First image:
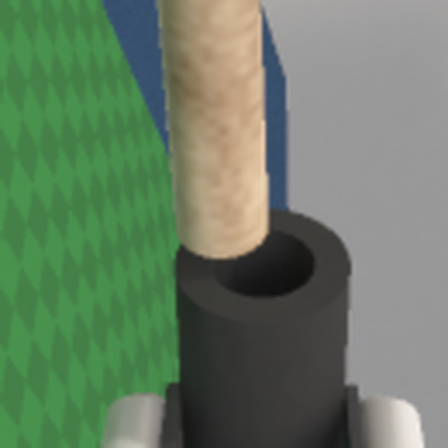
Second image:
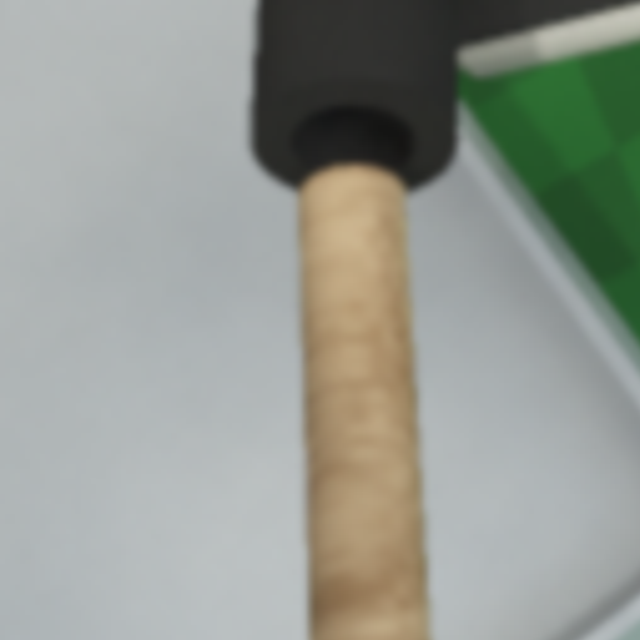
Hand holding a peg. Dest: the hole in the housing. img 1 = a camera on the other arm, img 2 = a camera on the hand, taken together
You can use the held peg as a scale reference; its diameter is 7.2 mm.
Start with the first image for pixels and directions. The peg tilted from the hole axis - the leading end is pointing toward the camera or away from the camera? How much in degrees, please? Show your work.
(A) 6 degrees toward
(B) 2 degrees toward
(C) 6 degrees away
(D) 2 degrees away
Leading end at (222, 231)
10 mm back along its center line: (216, 131)
If it were straight, that would be at (220, 127)
The difference has a component of 3.4 px toward the camera
At about 7.65 px/mm, that's 3.4 / 7.65 = 0.4 mm
Its rear end leans asin(0.4 / 10) = 2° that way, so its leading end points away from the camera
Answer: D
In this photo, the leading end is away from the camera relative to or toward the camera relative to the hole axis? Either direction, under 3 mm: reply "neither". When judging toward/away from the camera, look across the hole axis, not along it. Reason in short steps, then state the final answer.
The first image: leading end at (222, 231), hole at (262, 262)
The second image: leading end at (351, 192), hole at (353, 143)
Let g be the gap along the axis, d the offset away from the first image's camera, and s the offset to the right in the first image
s ≈ -3.1 mm
In the first image it looks 2.4 mm out along the axis: 0.76 g + 0.65 d + 0.01 s = 2.4
In the second image it looks -0.1 mm across the axis (right is positive): -0.82 d - 0.57 s = -0.1
Solving: g = 1.3 mm, d = 2.3 mm
Answer: neither
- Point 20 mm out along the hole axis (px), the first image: (263, 42)
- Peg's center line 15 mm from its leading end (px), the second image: (359, 388)
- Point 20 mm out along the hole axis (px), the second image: (348, 412)
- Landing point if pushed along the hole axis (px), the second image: (351, 177)
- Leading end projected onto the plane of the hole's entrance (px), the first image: (222, 243)
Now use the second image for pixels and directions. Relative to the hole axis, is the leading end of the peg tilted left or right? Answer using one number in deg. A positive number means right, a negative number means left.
-3
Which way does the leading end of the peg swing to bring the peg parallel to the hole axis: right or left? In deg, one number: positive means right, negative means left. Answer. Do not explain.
3
